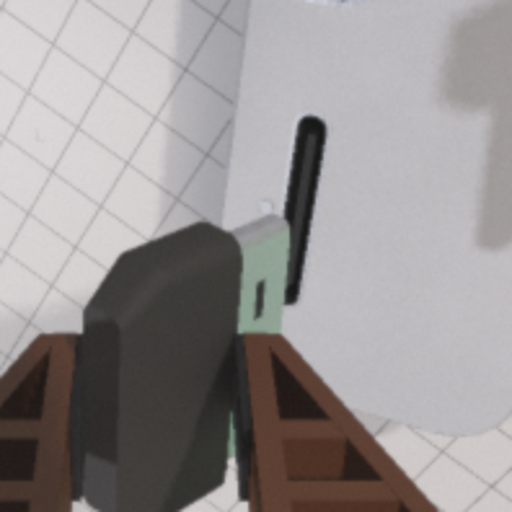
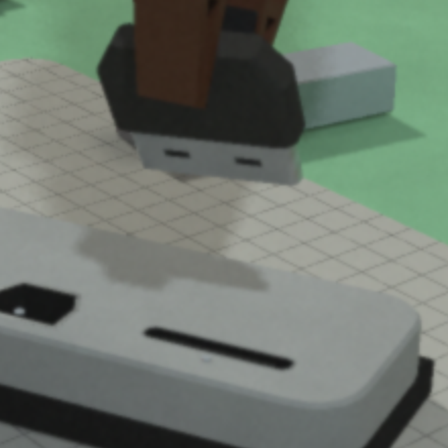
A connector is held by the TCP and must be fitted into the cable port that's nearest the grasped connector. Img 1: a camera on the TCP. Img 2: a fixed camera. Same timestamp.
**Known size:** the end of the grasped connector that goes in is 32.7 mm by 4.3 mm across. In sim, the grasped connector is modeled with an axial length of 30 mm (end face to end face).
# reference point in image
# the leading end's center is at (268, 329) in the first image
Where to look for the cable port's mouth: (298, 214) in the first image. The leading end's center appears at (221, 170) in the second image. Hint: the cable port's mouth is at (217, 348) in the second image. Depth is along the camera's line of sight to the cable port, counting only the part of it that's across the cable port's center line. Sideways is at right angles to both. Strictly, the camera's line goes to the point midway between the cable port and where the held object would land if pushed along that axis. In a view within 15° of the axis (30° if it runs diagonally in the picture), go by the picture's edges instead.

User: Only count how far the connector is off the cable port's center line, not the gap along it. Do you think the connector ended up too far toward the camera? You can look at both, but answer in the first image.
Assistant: Yes
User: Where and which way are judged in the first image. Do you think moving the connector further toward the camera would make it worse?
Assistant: Yes
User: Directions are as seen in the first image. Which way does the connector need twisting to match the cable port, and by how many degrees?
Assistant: Clockwise, 5°
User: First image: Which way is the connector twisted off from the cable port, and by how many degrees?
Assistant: Counterclockwise, 5°
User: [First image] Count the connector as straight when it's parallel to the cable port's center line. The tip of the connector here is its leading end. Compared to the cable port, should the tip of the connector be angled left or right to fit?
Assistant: Left.
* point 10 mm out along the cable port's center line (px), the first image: (279, 243)
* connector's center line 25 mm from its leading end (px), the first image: (129, 400)
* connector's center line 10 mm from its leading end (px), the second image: (210, 129)
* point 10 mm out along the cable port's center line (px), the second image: (216, 302)
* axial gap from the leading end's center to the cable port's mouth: 34.8 mm
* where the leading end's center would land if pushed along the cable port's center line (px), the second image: (223, 334)
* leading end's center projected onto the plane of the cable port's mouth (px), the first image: (335, 215)
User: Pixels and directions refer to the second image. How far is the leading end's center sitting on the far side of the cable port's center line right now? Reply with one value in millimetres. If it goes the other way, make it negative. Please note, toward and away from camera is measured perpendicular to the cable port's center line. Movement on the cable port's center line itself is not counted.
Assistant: +5.7
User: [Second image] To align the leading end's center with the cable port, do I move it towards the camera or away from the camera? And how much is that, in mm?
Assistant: towards, 5.7 mm
